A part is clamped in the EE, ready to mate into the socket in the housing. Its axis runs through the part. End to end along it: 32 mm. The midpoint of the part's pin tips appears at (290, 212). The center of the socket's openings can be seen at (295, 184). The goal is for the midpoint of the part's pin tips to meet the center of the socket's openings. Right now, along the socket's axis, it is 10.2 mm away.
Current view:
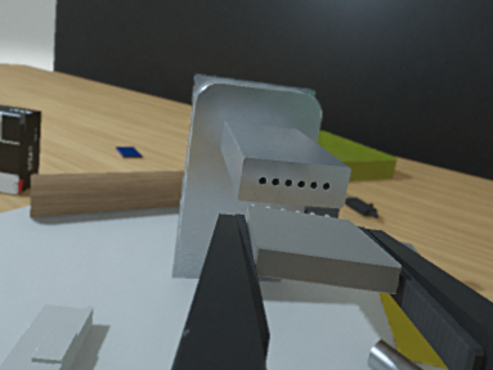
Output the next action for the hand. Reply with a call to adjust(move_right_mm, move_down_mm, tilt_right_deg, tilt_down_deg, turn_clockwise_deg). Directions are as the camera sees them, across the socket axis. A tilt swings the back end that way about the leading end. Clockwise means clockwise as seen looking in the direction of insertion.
adjust(4.2, -2.9, 6, 10, -2)
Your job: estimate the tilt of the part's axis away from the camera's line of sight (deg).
18°
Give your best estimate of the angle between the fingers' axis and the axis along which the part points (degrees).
6°
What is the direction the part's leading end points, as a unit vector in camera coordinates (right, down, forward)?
[-0.04, -0.04, 1.00]
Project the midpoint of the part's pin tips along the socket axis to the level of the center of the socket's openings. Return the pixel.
(279, 195)
